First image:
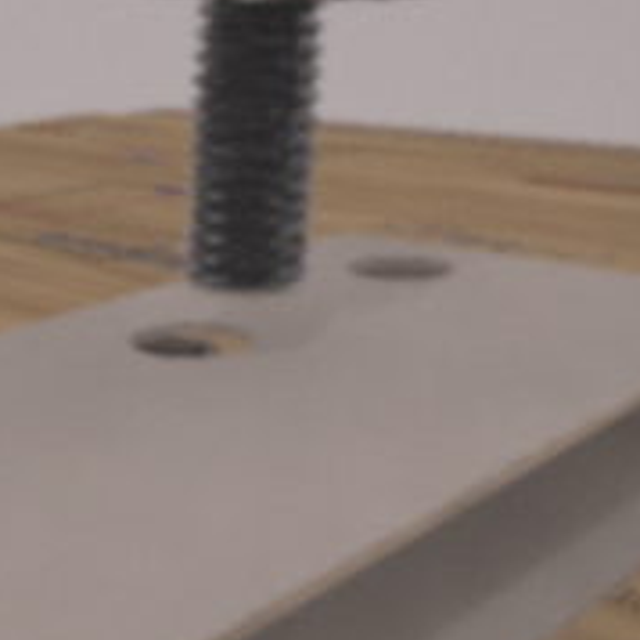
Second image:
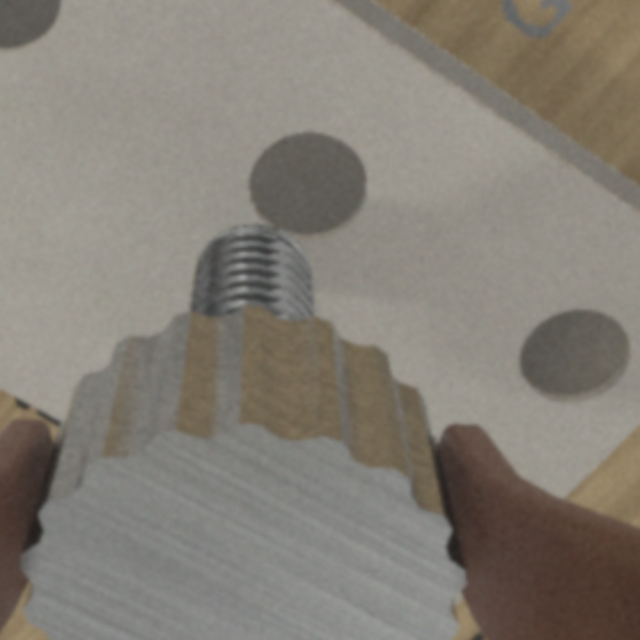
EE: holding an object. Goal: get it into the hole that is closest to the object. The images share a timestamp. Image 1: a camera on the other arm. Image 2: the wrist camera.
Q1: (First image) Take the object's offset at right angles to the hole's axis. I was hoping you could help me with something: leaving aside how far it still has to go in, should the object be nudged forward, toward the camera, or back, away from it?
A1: back
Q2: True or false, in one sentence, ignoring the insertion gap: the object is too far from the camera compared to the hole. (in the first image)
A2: False, it is not too far from the camera.
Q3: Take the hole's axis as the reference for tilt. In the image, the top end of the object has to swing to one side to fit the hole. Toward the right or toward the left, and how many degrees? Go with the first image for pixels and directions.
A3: Toward the left, 3°
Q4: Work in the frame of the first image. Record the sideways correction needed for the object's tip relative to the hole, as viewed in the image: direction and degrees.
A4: Right, 3°
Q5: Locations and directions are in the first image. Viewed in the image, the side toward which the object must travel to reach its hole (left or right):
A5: Left
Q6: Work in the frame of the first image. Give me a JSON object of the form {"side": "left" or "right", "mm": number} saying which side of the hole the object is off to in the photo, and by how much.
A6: {"side": "right", "mm": 8.7}
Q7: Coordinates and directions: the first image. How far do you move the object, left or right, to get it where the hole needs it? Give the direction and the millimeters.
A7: 8.7 mm left
